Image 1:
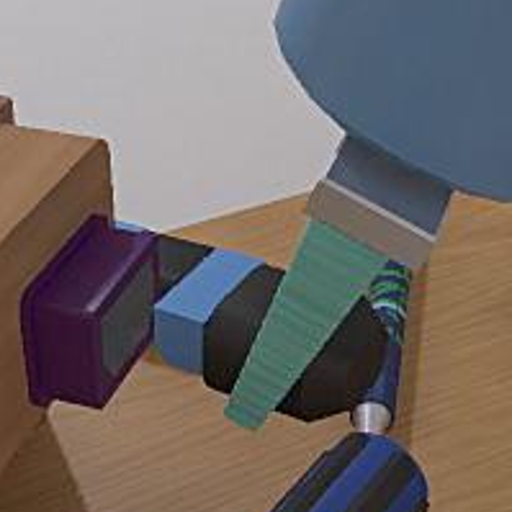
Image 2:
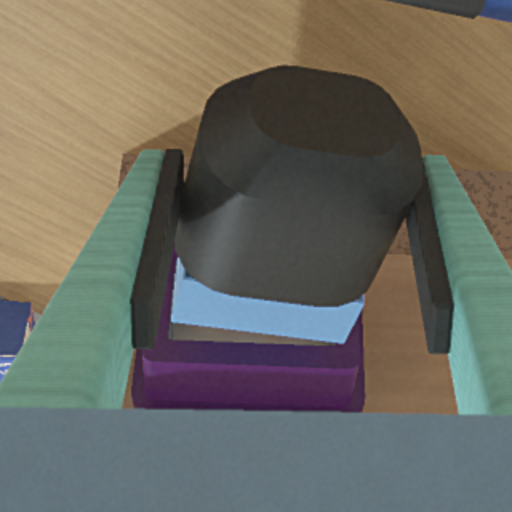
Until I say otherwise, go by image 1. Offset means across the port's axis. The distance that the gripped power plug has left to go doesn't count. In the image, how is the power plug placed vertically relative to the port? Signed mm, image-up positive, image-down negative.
+4 mm
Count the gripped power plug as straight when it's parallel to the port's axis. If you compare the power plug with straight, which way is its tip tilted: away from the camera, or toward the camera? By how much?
Away from the camera, 7.0 degrees
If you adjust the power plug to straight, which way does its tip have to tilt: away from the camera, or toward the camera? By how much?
Toward the camera, 7.0 degrees
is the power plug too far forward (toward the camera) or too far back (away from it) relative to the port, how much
too far forward, 4 mm
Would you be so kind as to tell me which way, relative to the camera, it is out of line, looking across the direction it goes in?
Toward the camera
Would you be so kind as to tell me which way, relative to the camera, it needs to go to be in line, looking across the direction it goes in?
Away from the camera
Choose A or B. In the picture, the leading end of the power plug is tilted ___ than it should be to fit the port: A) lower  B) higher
B
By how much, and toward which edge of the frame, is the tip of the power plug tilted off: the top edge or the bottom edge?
6.2° toward the top edge
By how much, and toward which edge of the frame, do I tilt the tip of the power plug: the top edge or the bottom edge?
6.2° toward the bottom edge
